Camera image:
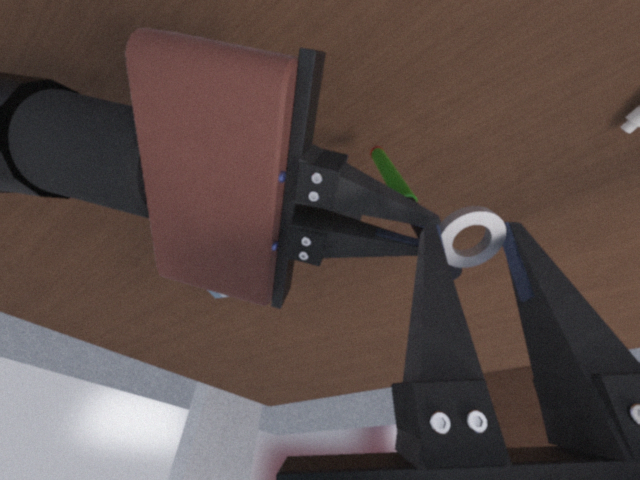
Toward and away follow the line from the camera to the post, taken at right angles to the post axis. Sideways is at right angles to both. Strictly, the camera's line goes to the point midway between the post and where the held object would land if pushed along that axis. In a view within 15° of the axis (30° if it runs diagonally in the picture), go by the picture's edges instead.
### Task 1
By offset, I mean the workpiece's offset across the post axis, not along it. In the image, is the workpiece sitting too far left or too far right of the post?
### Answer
Right
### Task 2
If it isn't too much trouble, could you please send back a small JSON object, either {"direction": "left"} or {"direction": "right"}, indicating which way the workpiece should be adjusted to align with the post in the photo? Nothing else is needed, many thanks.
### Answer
{"direction": "left"}
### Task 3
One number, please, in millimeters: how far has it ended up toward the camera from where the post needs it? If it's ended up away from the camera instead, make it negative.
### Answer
+12.9 mm
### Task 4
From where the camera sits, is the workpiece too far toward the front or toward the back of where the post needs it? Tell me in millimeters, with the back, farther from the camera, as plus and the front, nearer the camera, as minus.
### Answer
-12.9 mm
